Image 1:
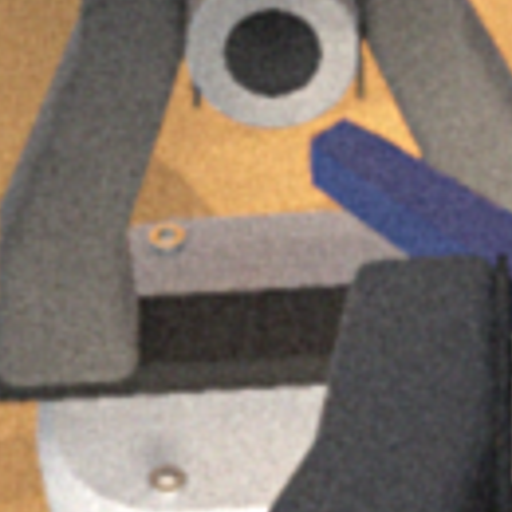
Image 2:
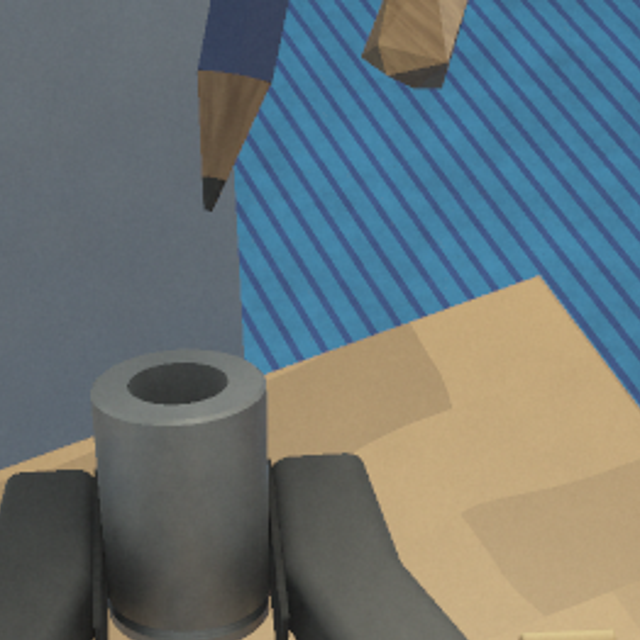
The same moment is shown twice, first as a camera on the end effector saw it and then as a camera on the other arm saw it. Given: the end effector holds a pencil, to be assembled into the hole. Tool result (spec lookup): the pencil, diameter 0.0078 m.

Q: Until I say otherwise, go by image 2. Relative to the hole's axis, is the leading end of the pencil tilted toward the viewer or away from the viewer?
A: toward
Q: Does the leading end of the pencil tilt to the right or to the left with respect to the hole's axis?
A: left
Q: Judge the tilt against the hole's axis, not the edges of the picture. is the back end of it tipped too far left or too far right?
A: right
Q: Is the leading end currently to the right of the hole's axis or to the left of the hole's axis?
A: right
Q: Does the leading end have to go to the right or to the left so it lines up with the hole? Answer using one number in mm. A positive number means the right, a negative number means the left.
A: -4
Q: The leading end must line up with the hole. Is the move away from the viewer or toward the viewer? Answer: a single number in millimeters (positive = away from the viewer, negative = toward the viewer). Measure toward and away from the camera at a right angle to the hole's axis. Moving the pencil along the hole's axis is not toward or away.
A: 0
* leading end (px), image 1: [312, 137]
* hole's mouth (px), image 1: [272, 53]
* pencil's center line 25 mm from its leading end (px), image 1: [386, 186]
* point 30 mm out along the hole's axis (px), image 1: [276, 205]
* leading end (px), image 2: [207, 210]
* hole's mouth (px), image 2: [177, 383]
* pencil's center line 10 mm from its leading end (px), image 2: [229, 99]
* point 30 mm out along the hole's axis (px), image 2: [161, 73]
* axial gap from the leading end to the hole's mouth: 17 mm
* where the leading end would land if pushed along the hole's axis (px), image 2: [214, 381]
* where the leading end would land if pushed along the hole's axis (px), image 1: [308, 54]
